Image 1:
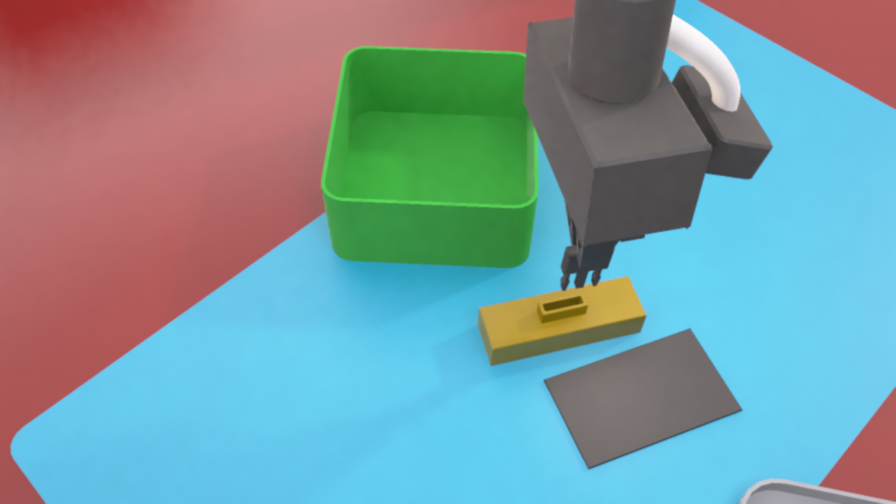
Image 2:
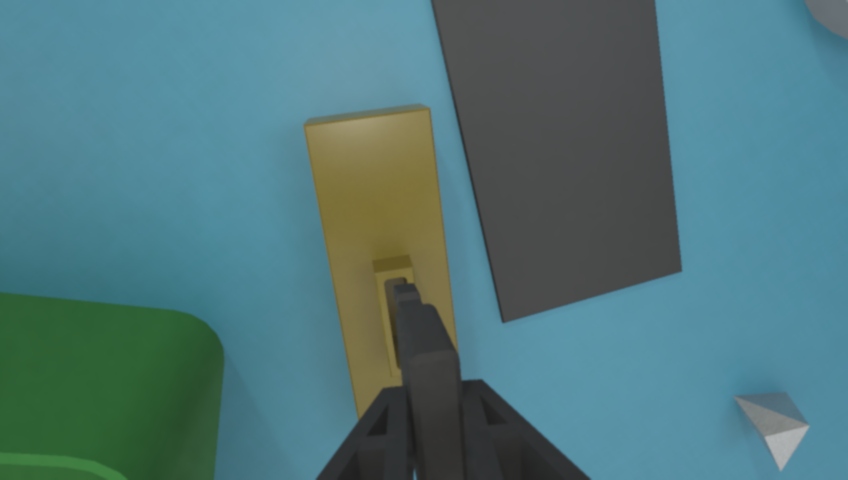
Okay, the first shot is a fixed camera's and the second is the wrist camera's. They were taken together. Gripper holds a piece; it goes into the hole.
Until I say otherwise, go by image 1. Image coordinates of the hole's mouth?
(563, 303)
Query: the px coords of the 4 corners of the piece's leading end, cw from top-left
(560, 284), (594, 279), (596, 286), (562, 291)
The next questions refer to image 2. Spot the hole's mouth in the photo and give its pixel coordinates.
(401, 324)
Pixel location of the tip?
(408, 331)
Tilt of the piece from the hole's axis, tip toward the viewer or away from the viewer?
Away
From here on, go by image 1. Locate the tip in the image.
(578, 285)
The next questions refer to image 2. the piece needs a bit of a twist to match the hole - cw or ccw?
ccw
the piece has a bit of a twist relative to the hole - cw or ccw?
cw
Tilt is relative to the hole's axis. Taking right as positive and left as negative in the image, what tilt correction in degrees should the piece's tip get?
2°
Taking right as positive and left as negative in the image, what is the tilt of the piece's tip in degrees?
-2°
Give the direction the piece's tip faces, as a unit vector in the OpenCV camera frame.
[-0.16, -0.24, 0.96]
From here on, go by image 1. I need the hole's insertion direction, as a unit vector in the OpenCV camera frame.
[-0.01, 0.59, 0.81]
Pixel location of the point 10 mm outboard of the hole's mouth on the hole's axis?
(564, 295)
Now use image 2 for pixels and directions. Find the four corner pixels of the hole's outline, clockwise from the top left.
(383, 279), (406, 276), (419, 366), (397, 370)
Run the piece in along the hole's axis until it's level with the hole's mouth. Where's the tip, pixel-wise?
(400, 297)
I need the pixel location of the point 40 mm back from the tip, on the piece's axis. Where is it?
(439, 434)
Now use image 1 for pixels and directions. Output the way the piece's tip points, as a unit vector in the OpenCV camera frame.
[-0.05, 0.57, 0.82]
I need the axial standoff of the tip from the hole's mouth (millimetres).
19.6 mm
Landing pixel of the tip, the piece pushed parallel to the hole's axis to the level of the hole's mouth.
(574, 302)
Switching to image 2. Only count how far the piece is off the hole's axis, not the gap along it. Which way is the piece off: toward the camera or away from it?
Toward the camera, 7.6 mm.
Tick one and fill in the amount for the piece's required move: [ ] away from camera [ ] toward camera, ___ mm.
Away from camera, 7.6 mm
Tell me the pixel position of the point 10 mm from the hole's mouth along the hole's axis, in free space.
(405, 341)
